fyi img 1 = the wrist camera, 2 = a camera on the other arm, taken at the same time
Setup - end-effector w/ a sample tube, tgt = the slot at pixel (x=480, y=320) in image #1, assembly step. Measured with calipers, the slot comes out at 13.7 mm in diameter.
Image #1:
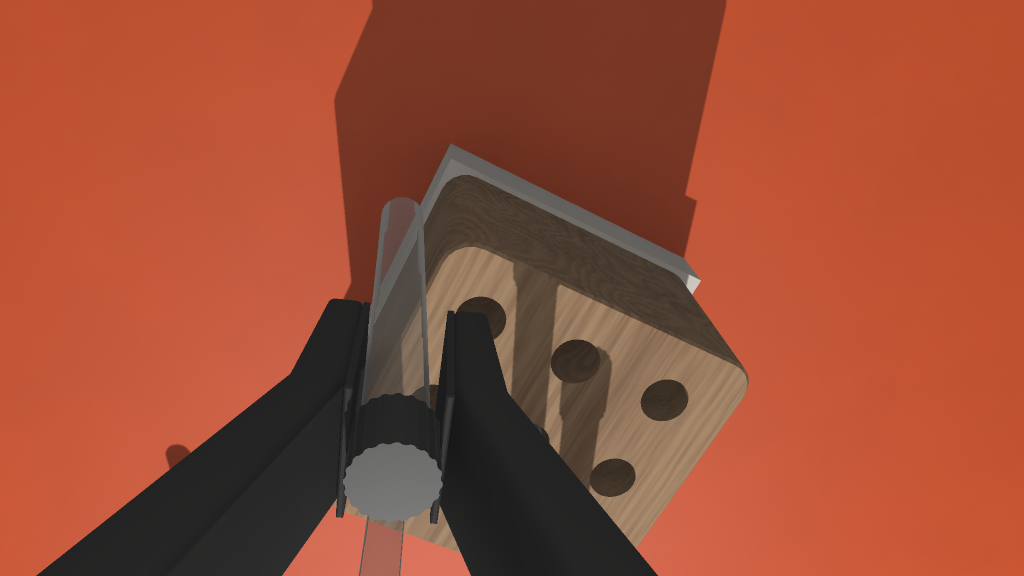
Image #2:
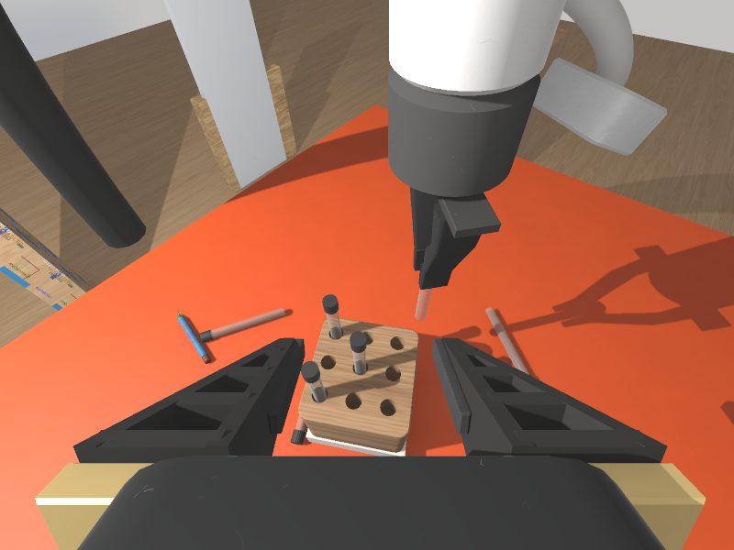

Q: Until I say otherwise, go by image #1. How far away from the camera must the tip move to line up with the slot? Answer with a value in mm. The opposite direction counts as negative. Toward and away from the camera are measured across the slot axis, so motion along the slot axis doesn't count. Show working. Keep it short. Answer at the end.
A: Image #1: tip at (402,215), slot at (480,320)
Image #2: tip at (420,316), slot at (397,343)
Let g be the gap along the axis, d the offset away from image #1's camera, and s the offset to the right in image #1
s ≈ -20.2 mm
In image #1 it looks -27.3 mm out along the axis: 0.43 g + 0.9 d + 0.1 s = -27.3
In image #2 it looks 28.0 mm out along the axis: 0.44 g - 0.36 d - 0.82 s = 28.0
Solving: g = 2.2 mm, d = -29.1 mm
=> 29.1

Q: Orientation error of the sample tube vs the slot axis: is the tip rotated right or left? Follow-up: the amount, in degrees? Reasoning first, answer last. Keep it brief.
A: Tip at (402,215)
50 mm back along its center line: (399,304)
If it were straight, that would be at (387,298)
The difference has a component of 11.3 px right
At about 5.41 px/mm, that's 11.3 / 5.41 = 2.1 mm
Its back end leans asin(2.1 / 50) = 2° that way, so its tip points left
=> Left, 2°

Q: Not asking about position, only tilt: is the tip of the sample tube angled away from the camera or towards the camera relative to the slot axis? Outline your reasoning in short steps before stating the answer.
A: If it were straight, the sample tube would be seen about 18° from end-on
It's seen about 20° from end-on
Its back end leans 20 - 18 = 2° away from the camera, so its tip points towards the camera
=> Towards
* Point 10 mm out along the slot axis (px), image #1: (481,337)
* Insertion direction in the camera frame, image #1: [-0.07, -0.39, 0.92]
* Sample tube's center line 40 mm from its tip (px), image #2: (424,295)
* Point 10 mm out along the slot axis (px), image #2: (398,338)
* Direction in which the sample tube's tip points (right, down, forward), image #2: [0.03, 0.56, 0.83]
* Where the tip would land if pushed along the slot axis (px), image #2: (420,317)
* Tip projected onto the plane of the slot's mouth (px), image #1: (402,213)
